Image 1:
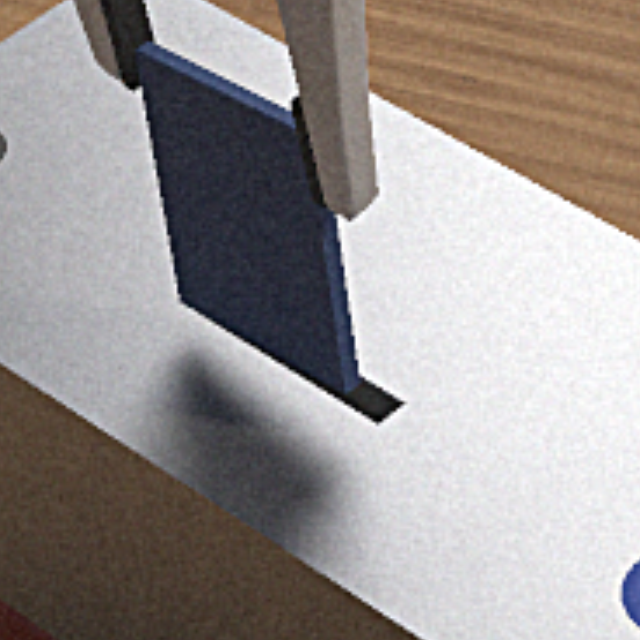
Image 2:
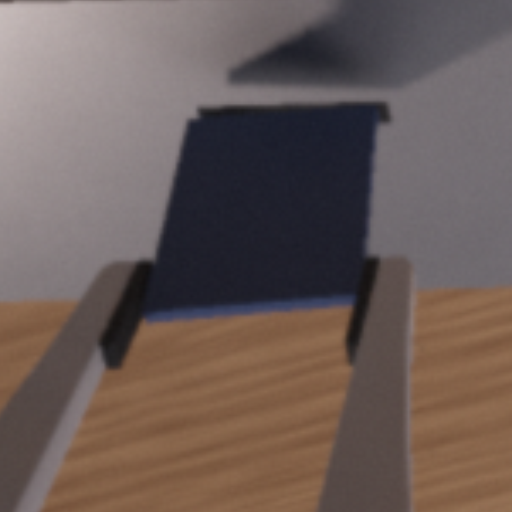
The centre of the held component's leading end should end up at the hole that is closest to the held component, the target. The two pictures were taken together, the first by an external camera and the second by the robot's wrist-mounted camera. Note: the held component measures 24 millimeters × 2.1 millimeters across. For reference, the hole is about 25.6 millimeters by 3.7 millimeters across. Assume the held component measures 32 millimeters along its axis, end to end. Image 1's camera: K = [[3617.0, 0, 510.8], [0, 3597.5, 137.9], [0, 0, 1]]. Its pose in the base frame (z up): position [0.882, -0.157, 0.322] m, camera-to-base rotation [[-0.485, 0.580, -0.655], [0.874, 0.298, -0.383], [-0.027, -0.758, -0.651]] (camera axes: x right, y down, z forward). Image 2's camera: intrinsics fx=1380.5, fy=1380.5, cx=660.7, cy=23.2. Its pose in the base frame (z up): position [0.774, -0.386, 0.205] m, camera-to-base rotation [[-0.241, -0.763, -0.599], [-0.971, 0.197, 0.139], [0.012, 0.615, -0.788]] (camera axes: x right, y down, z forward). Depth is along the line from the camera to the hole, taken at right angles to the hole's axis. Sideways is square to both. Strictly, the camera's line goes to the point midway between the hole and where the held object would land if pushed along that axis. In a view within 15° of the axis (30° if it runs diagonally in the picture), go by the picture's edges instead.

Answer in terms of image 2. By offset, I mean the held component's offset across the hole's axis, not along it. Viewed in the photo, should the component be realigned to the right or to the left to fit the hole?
Right
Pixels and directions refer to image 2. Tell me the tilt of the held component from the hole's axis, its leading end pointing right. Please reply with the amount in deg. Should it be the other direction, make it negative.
-5
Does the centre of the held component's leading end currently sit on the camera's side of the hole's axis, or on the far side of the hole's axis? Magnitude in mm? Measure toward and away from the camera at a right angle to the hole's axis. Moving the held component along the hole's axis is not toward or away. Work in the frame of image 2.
Camera's side, 3.4 mm
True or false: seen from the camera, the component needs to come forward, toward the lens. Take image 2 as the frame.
False
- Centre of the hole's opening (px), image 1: [298, 356]
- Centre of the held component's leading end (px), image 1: [268, 343]
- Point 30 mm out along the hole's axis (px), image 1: [278, 133]
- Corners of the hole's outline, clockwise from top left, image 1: [196, 310], [221, 292], [403, 403], [378, 423]
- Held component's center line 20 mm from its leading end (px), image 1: [243, 186]
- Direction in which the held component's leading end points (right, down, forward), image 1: [0.09, 0.80, 0.59]
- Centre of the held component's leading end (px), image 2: [283, 116]
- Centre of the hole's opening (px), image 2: [293, 115]
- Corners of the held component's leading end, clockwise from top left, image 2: [187, 117], [376, 103], [378, 115], [191, 129]
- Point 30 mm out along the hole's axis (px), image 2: [242, 286]
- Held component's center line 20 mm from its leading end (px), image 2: [266, 230]
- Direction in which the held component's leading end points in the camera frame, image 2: [-0.11, -0.62, 0.78]
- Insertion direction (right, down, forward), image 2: [-0.01, -0.62, 0.79]
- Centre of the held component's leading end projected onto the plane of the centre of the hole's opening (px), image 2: [290, 94]
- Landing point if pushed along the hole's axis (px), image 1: [271, 374]
